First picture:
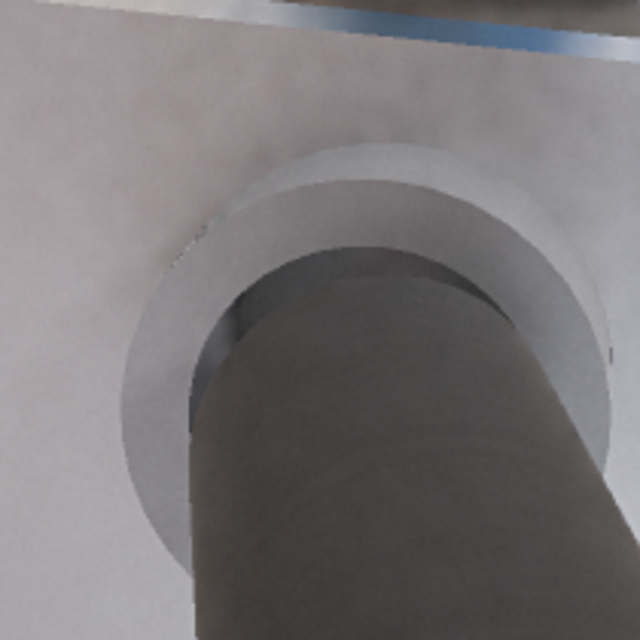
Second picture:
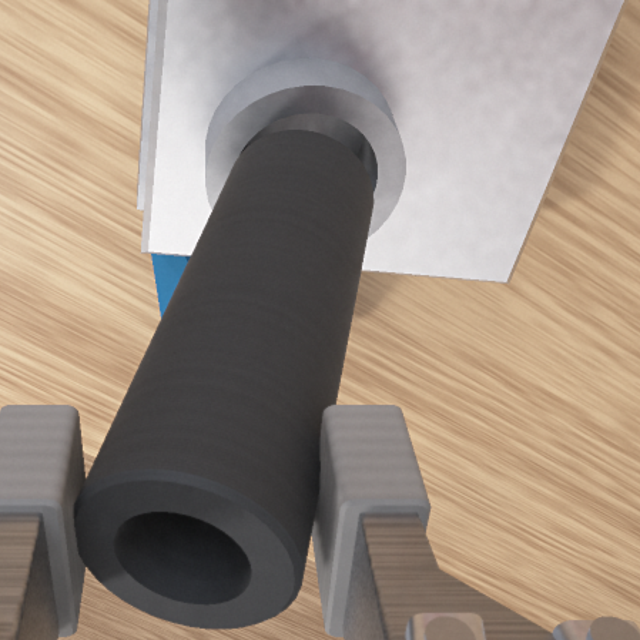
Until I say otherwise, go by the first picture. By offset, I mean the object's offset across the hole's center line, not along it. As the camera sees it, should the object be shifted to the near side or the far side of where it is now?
the far side

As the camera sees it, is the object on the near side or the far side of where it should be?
the near side

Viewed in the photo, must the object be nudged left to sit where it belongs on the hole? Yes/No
Yes

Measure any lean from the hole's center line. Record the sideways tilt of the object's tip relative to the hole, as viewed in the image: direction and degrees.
Left, 14°

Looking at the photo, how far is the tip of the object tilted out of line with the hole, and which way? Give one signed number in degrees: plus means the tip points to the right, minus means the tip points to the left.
-14°
